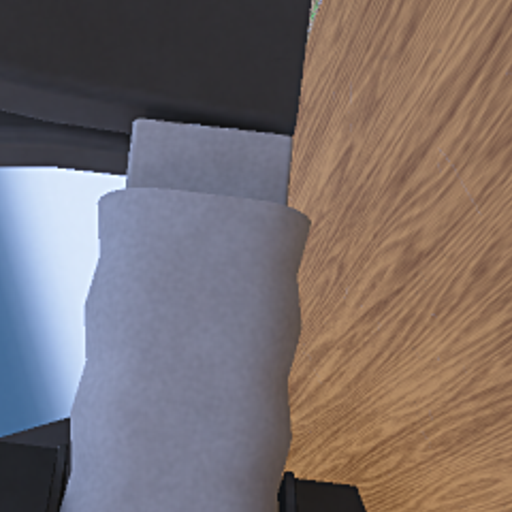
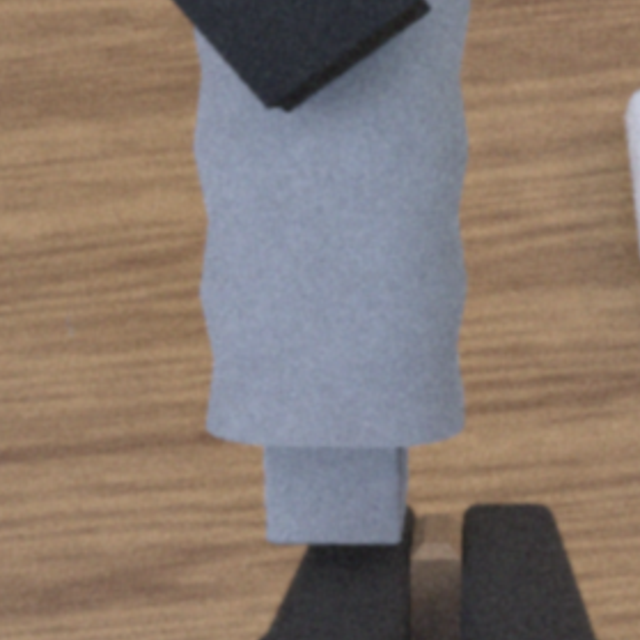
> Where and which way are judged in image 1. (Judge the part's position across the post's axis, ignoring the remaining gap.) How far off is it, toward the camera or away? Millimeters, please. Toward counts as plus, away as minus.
+8.9 mm
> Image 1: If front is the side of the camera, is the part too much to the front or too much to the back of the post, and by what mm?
Too much to the front, 8.9 mm.
